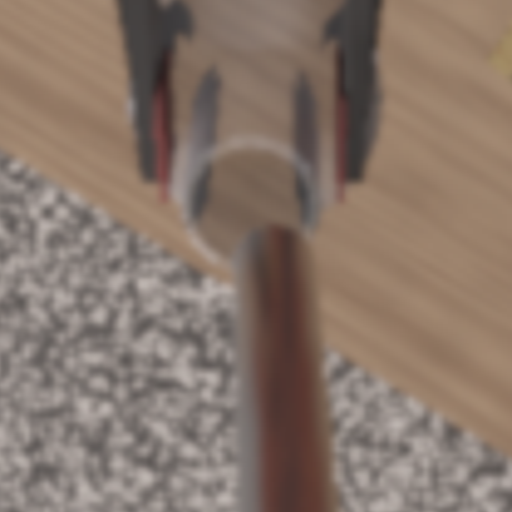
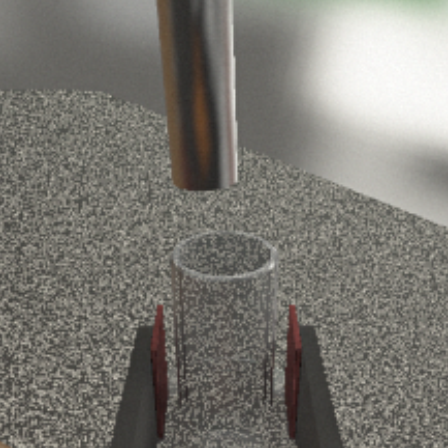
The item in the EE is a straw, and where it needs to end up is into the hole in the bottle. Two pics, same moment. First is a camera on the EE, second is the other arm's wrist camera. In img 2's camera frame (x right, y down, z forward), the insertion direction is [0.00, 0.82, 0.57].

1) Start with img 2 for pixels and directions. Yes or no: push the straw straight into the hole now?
No. Shift the straw 3 mm to the right and 2 mm nearer to the camera. Then guide it straight in.
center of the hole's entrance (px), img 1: (251, 207)
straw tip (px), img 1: (274, 264)
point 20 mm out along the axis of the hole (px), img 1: (249, 278)
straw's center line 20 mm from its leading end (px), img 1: (279, 346)
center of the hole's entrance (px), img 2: (224, 253)
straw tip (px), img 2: (204, 179)
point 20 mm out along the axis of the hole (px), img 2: (223, 131)
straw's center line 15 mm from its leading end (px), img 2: (198, 78)
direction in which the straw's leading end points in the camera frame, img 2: [0.03, 0.84, 0.55]
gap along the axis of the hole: 12 mm
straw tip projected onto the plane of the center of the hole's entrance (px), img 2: (206, 247)
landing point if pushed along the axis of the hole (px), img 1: (274, 222)
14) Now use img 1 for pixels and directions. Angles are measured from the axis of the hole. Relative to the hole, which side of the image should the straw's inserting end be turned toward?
Right
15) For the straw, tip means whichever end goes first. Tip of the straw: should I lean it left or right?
Right.
